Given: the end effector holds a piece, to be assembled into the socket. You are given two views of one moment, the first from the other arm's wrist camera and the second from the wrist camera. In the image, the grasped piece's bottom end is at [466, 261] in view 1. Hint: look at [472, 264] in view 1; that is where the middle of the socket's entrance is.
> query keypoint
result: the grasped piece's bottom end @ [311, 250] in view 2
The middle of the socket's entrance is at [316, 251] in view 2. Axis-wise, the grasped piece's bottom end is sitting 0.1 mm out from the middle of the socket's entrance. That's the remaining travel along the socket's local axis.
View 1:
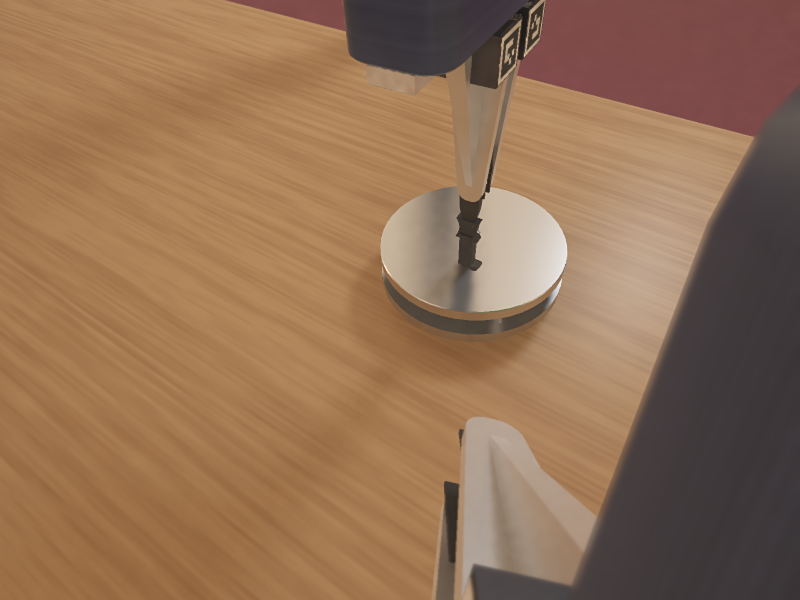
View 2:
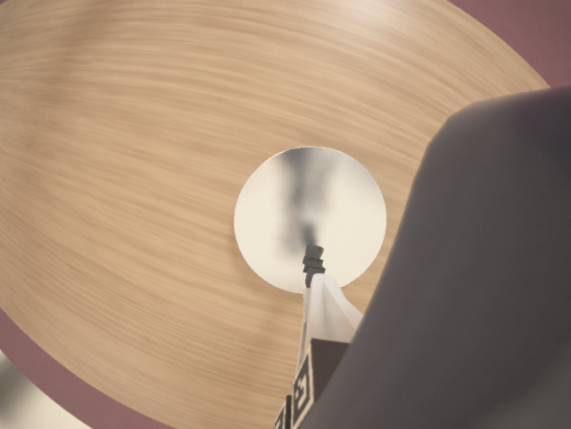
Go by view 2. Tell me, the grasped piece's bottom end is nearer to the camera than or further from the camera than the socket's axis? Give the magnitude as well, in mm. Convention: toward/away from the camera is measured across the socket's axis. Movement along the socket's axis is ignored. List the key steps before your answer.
View 2: tip at [311, 250], socket at [316, 251]
View 1: tip at [466, 261], socket at [472, 264]
Let g be the gap along the axis, d the offset away from view 2's camera, and s the offset to the right in view 2
s ≈ -3.0 mm
In view 2 it looks -1.4 mm out along the axis: 0.4 g + 0.92 d + 0.02 s = -1.4
In view 1 it looks 1.1 mm out along the axis: 0.71 g - 0.7 d + 0.03 s = 1.1
Solving: g = 0.2 mm, d = -1.5 mm
Answer: Nearer, 1.5 mm

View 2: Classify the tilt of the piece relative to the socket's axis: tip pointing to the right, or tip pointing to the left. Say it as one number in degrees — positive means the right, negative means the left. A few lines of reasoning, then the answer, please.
Tip at [311, 250]
20 mm back along its center line: [313, 264]
If it were straight, that would be at [313, 264]
The difference has a component of 0.0 px to the left
At about 1.88 px/mm, that's 0.0 / 1.88 = 0.0 mm
Its back end leans asin(0.0 / 20) = 0° that way
Answer: 0

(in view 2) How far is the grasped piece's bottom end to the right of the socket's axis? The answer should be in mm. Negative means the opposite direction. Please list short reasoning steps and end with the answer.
Tip at [311, 250], socket at [316, 251]
Gap along the axis ≈ 0.1 mm
Pushed straight in, it lands at [311, 250]
Its miss has a component of 4.9 px to the left
Scale that way ≈ 1.64 px/mm
Offset = 4.9 / 1.64 = 3.0 mm
Answer: -3.0

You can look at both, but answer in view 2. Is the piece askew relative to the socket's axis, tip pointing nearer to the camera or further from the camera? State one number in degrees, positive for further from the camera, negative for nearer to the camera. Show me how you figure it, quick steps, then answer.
Tip at [311, 250]
20 mm back along its center line: [313, 264]
If it were straight, that would be at [313, 264]
The difference has a component of 0.0 px nearer to the camera
At about 1.68 px/mm, that's 0.0 / 1.68 = 0.0 mm
Its back end leans asin(0.0 / 20) = 0° that way
Answer: 0
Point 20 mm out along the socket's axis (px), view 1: [475, 232]
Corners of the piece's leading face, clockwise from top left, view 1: [463, 254], [476, 259], [470, 268], [457, 263]
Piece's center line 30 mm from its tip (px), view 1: [469, 213]
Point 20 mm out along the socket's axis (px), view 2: [319, 266]
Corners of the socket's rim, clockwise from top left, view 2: [313, 244], [324, 248], [319, 258], [308, 254]
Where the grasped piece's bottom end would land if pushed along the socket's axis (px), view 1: [466, 261]
